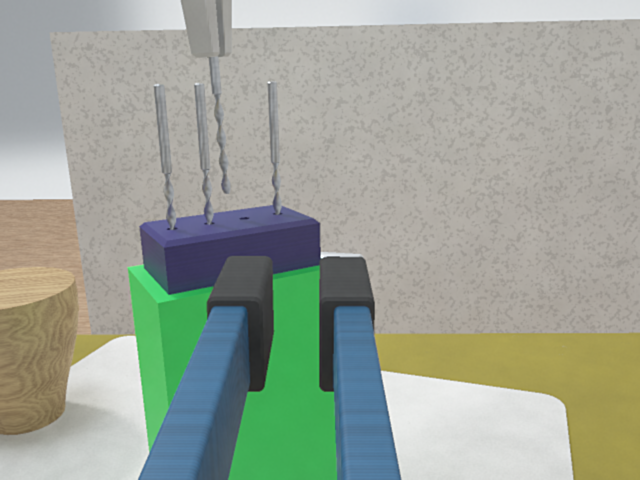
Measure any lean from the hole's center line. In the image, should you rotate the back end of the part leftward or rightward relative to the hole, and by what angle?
Rightward, 2°
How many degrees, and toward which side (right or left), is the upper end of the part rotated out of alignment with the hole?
2° to the left
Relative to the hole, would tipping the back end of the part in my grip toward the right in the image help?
Yes
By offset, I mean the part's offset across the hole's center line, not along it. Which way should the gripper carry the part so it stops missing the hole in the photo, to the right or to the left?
It should carry it to the right.
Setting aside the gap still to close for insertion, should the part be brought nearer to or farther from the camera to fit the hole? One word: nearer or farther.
nearer
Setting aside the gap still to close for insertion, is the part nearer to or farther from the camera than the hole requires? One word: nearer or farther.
farther
